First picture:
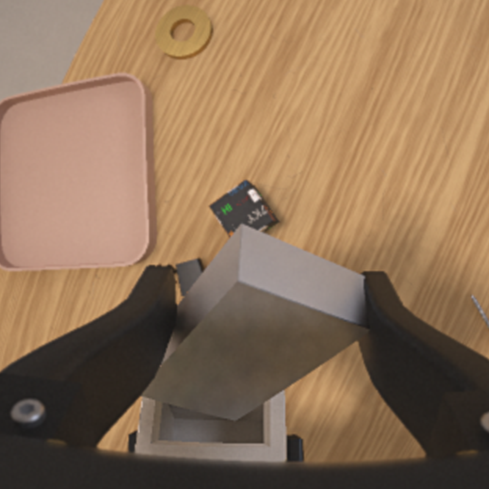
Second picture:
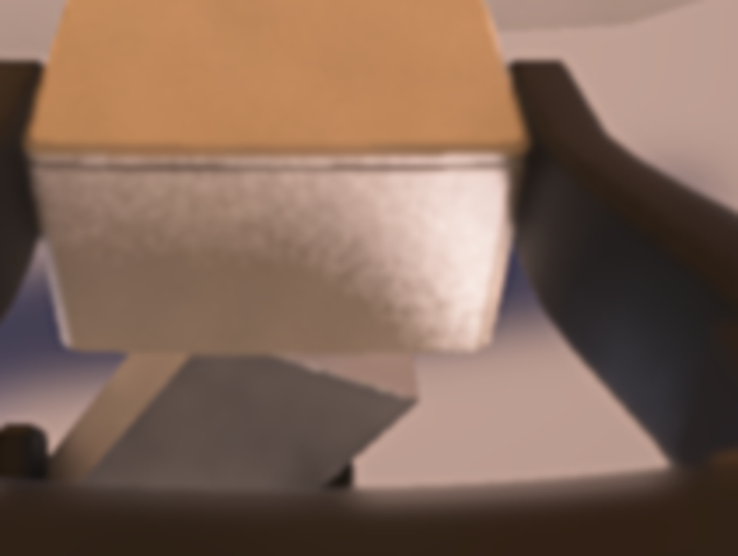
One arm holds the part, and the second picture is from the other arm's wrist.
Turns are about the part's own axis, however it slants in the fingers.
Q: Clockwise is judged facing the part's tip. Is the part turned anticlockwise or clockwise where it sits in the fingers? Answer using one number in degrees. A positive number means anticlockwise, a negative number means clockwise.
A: 0
